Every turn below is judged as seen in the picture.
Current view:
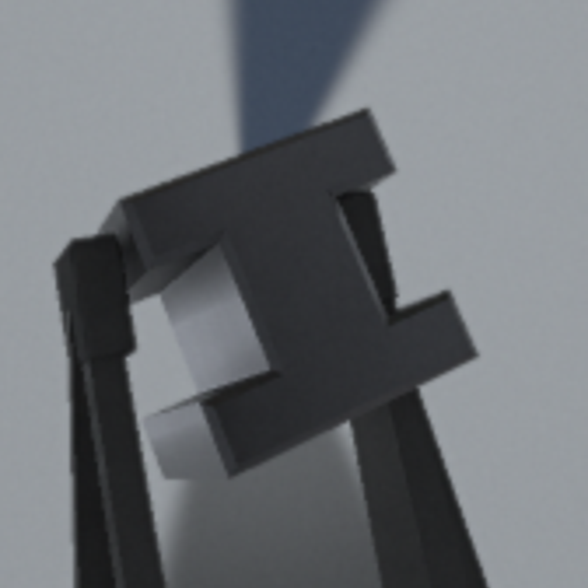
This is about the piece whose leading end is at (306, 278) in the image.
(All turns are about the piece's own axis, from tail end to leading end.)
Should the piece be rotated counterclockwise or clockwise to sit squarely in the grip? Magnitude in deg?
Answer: 11.6° clockwise
